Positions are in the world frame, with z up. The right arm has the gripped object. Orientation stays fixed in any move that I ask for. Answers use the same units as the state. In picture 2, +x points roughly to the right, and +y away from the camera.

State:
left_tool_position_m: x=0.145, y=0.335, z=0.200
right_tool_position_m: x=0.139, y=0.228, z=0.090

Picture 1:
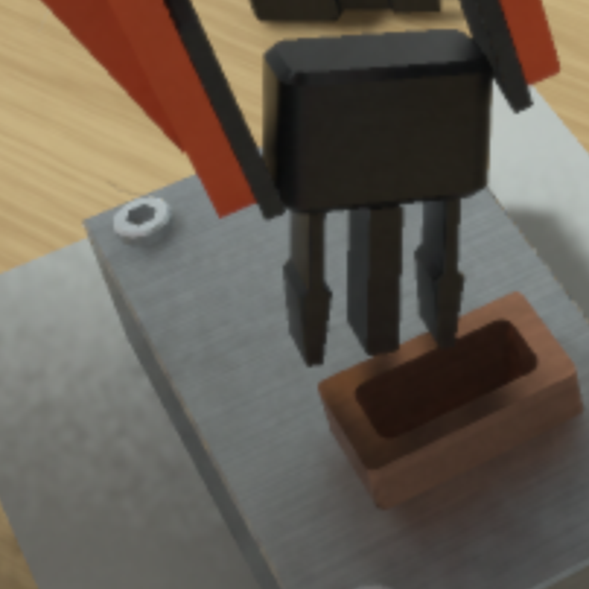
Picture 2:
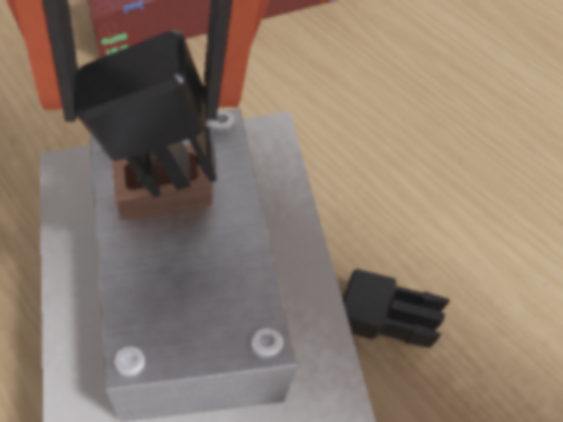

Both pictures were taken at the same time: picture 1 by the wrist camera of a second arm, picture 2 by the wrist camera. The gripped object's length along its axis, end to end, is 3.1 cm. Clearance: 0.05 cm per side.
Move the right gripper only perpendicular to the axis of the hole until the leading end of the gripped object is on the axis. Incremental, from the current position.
x=-0.005, y=0.006, z=0.000
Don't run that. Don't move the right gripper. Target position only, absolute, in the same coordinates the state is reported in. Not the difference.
x=0.139, y=0.228, z=0.090
